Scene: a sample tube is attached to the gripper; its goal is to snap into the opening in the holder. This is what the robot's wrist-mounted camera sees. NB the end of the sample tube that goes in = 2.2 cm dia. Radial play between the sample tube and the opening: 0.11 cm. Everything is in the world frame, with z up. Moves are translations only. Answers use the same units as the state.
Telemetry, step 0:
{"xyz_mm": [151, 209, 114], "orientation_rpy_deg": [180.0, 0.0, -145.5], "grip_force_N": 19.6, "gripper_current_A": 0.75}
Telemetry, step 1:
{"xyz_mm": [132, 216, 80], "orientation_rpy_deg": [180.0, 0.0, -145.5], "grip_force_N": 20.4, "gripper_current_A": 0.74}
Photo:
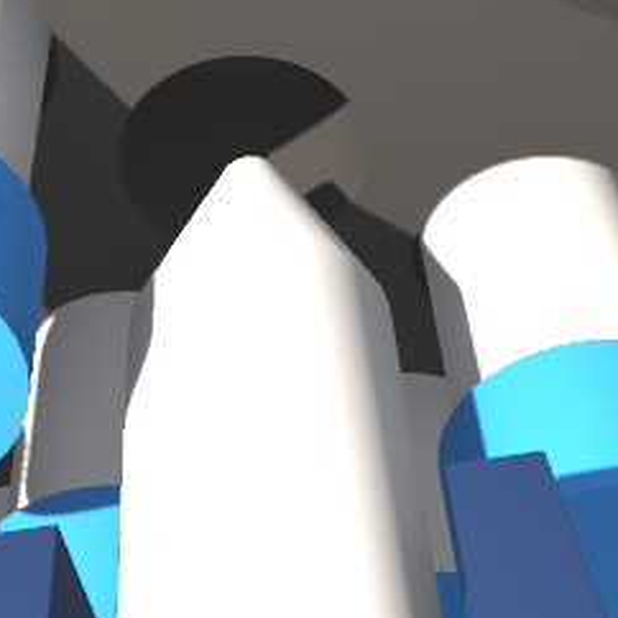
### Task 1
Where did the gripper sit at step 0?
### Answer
[151, 209, 114]
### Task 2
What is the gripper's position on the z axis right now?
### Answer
80 mm
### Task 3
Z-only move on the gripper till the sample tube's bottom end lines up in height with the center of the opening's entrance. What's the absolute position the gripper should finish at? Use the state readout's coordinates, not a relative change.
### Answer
[132, 216, 78]
